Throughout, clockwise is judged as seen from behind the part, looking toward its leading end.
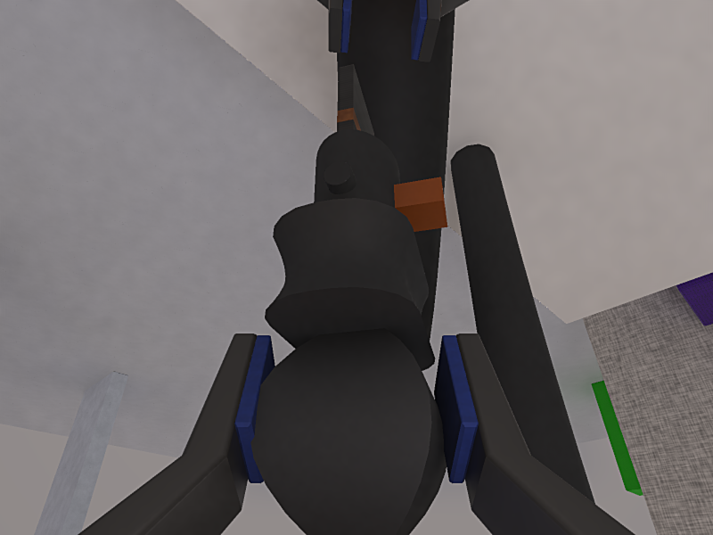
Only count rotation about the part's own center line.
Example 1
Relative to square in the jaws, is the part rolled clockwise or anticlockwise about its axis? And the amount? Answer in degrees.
anticlockwise, 14.3°

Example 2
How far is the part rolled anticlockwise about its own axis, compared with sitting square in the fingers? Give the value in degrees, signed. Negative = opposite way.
14.3
